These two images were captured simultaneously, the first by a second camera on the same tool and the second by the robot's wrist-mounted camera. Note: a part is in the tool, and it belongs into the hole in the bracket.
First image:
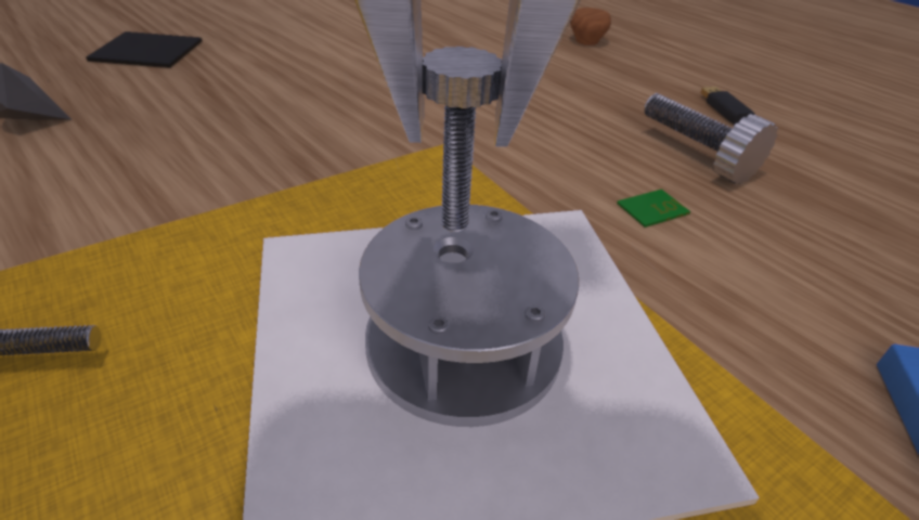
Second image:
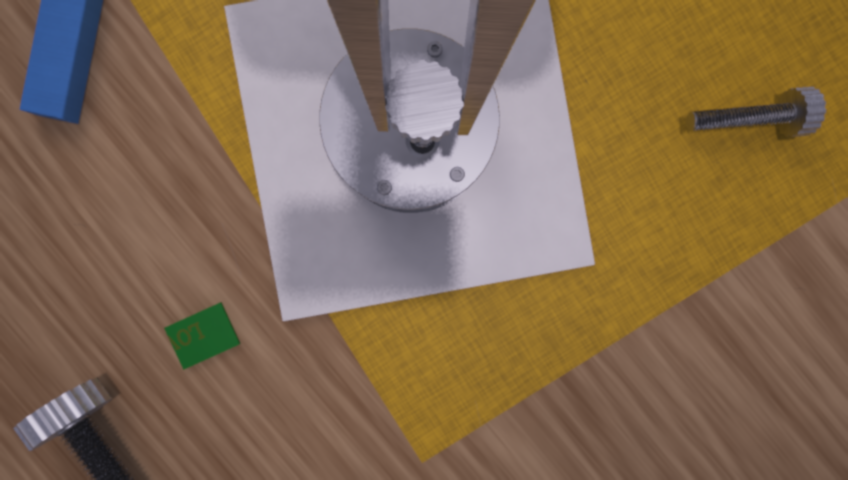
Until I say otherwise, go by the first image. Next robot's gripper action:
It's lined up and straight, so slide it straight in.
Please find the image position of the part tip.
[454, 224]
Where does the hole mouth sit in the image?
[453, 249]
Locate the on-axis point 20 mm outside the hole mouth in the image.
[455, 205]
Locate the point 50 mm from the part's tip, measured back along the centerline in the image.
[461, 91]
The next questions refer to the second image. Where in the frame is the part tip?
[422, 135]
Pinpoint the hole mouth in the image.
[422, 140]
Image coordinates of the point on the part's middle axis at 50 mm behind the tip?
[423, 107]
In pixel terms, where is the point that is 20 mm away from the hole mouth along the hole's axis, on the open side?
[423, 131]
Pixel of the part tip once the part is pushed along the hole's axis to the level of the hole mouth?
[422, 140]
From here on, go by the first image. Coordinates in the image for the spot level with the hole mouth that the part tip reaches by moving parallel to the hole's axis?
[453, 249]
